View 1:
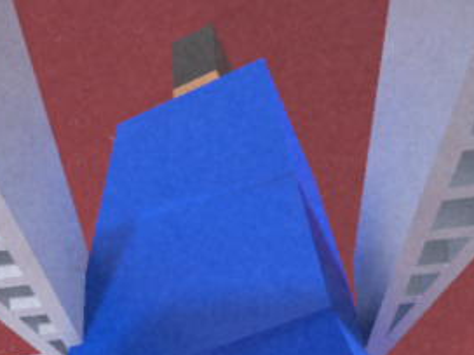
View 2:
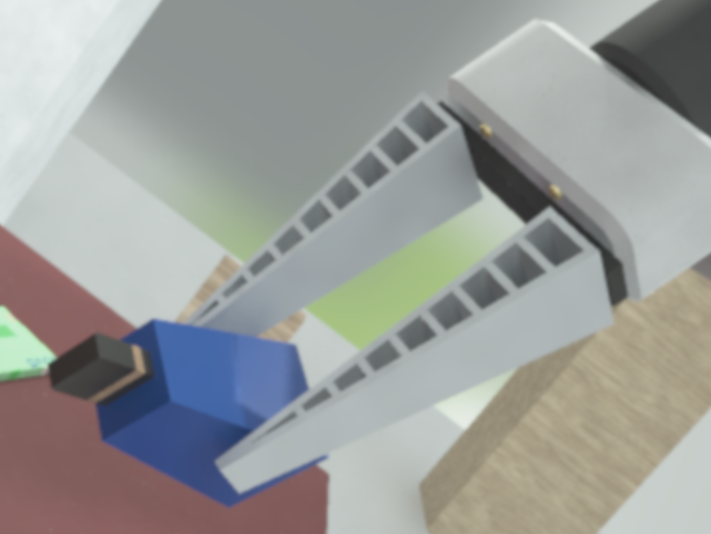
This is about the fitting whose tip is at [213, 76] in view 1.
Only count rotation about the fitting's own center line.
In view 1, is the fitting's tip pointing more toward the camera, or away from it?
away

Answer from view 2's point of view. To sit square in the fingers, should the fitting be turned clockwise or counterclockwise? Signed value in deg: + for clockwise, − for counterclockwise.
-19

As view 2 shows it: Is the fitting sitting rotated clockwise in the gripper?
yes
